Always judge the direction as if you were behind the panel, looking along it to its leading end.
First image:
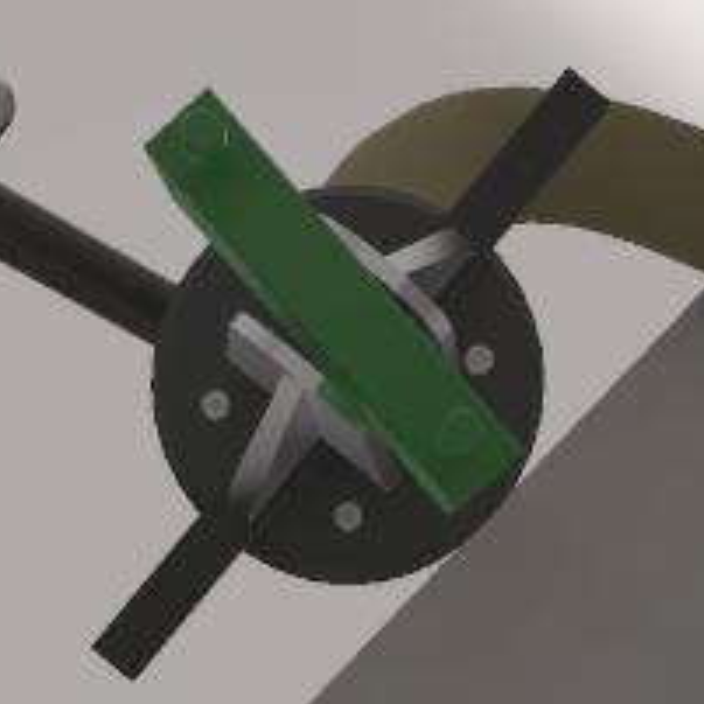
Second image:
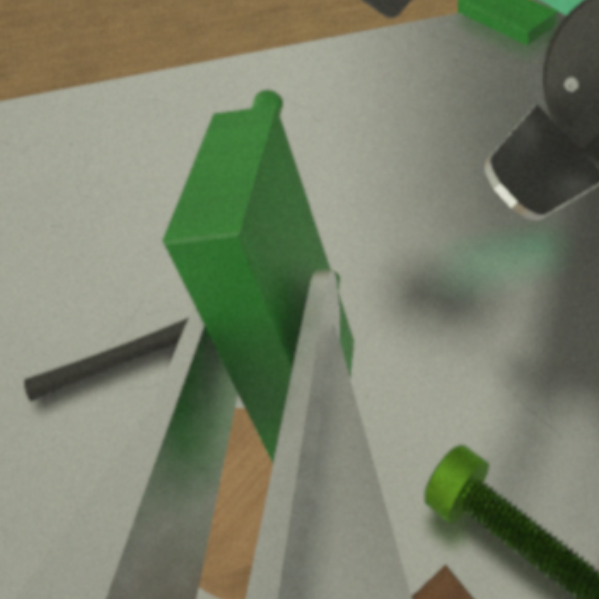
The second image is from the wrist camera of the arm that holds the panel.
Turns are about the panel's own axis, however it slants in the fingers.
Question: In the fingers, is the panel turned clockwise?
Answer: no

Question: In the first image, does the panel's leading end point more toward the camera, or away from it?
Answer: toward

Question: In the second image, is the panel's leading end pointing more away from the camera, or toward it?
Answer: away
